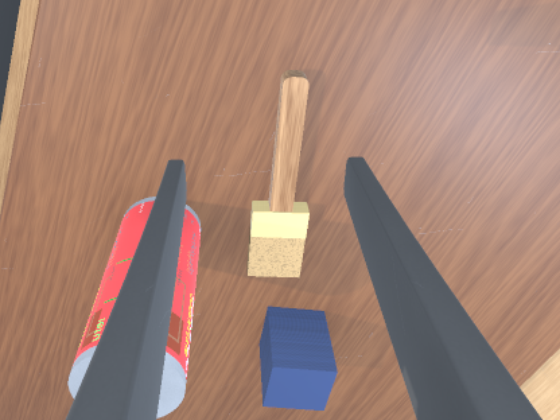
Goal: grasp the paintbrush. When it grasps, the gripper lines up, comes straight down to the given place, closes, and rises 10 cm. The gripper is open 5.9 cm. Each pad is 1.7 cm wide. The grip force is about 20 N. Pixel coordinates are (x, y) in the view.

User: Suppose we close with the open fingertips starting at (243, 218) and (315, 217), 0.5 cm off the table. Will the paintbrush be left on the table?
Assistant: No
